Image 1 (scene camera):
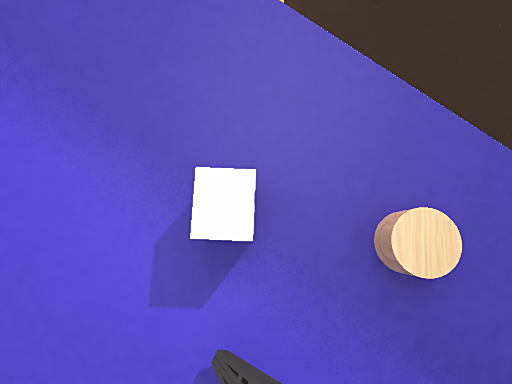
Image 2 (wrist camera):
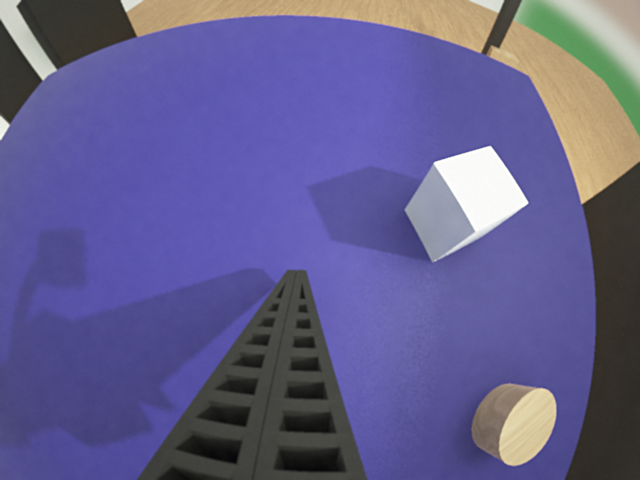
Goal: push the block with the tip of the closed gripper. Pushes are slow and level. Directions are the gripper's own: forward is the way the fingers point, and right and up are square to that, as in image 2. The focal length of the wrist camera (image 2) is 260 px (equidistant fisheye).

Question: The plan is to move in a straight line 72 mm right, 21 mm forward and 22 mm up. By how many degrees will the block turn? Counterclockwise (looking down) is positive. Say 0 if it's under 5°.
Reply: 0

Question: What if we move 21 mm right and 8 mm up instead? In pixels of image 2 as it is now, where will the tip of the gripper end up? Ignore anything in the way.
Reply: [346, 263]
